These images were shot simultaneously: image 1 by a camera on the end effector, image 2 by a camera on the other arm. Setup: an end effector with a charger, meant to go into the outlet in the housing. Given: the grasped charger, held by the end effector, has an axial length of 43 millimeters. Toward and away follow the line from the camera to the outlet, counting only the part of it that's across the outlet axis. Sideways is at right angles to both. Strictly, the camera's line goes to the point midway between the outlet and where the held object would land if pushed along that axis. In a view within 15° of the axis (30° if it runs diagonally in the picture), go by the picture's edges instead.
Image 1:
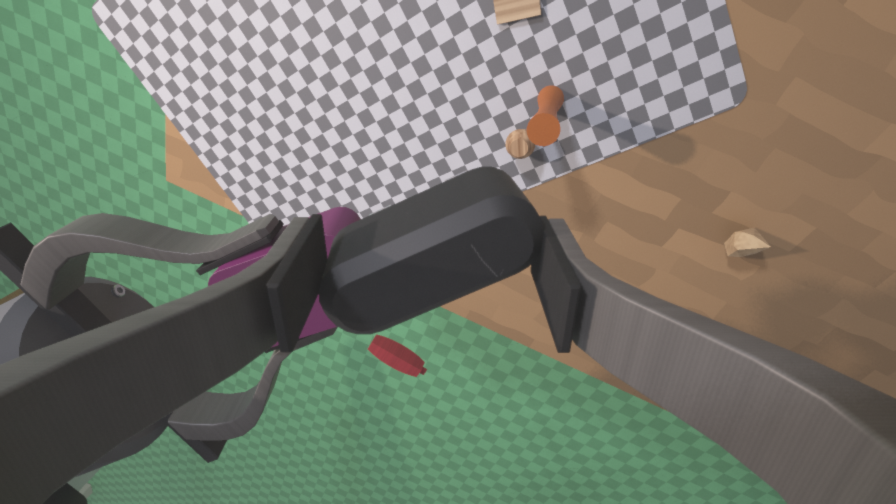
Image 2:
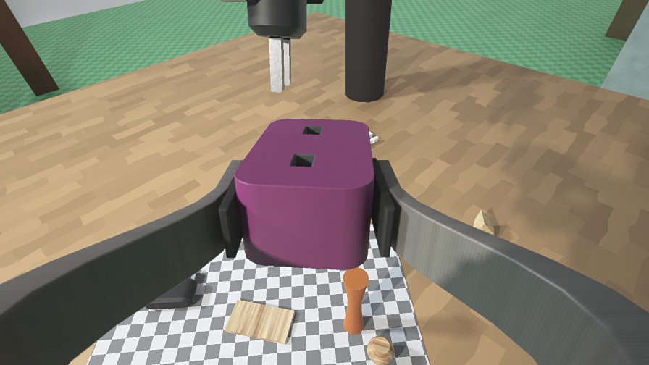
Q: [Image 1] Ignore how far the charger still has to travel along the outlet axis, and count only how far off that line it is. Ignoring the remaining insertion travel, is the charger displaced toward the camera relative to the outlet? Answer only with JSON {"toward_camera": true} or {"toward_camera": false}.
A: {"toward_camera": true}

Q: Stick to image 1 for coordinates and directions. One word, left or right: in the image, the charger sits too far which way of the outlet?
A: right

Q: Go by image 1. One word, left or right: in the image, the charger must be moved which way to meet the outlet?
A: left

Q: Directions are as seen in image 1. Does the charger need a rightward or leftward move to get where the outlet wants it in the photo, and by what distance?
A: Leftward, 23.6 mm

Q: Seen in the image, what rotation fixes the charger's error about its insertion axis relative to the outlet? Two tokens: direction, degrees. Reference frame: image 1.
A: clockwise 3

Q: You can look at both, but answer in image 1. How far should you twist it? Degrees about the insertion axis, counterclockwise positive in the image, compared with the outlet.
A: -3

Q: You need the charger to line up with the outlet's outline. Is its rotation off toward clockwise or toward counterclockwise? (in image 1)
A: It's off toward counterclockwise.

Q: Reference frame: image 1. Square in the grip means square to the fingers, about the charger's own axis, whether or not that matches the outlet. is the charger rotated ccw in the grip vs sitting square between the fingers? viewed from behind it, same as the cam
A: yes

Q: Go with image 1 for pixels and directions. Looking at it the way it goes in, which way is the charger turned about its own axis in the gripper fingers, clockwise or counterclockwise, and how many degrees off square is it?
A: 24° counterclockwise

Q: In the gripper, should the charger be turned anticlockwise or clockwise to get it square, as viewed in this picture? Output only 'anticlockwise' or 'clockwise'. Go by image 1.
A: clockwise

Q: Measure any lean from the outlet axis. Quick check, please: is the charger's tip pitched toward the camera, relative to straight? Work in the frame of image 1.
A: No

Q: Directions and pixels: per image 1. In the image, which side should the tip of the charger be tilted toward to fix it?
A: Right

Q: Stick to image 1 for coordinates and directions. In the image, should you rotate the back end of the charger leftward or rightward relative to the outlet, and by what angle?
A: Leftward, 5°

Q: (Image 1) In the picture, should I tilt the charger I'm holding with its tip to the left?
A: No
